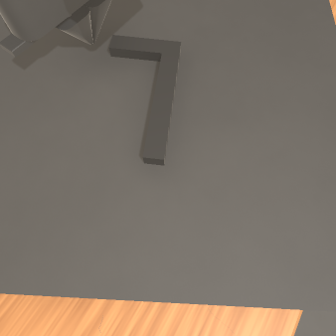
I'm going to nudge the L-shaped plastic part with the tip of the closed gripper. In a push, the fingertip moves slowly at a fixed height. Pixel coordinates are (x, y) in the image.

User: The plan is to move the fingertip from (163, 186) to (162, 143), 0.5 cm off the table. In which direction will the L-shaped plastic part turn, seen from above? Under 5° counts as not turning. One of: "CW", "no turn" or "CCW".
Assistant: no turn
